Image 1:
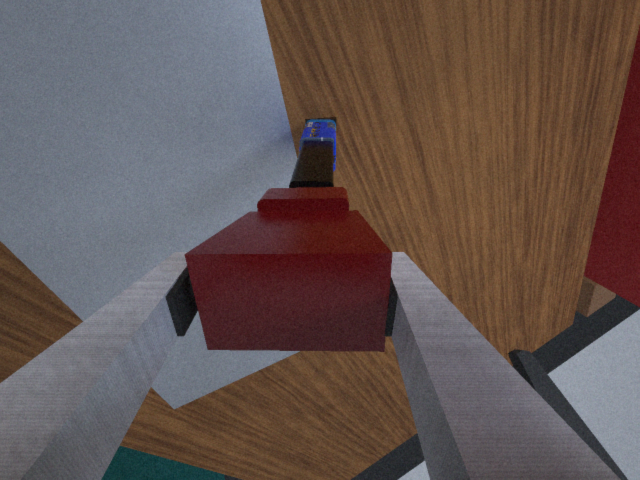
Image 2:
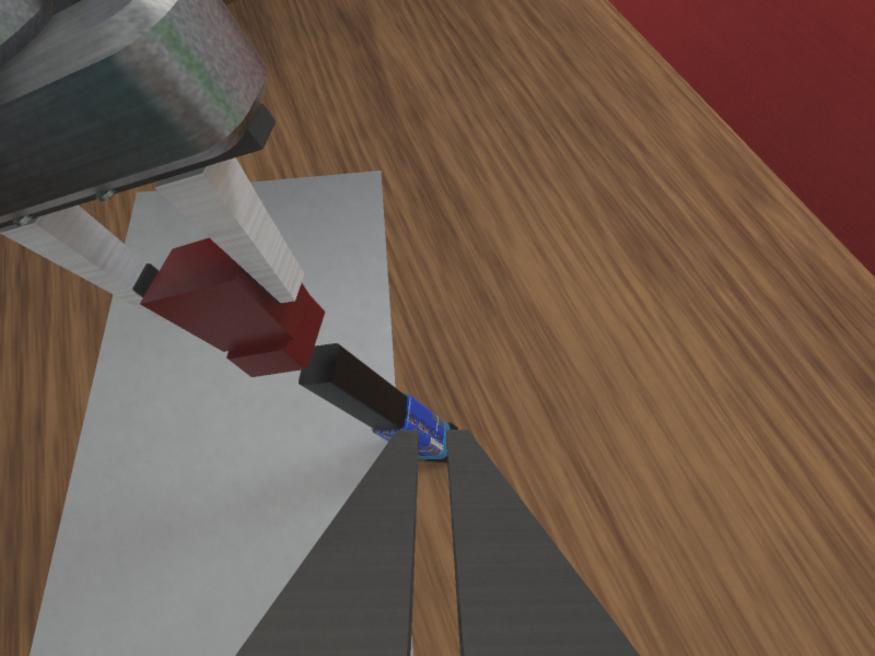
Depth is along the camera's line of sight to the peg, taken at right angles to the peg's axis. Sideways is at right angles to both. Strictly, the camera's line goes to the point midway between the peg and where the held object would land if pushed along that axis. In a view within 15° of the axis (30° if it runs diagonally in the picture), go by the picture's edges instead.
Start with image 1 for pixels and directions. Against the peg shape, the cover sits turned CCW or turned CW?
CCW
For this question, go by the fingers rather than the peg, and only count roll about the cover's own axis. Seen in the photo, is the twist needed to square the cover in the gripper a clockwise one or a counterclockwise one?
It's a clockwise twist.
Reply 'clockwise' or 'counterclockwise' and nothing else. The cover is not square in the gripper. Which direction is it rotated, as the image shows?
counterclockwise
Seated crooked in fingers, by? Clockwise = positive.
-2°
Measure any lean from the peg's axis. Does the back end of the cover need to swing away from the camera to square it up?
Yes
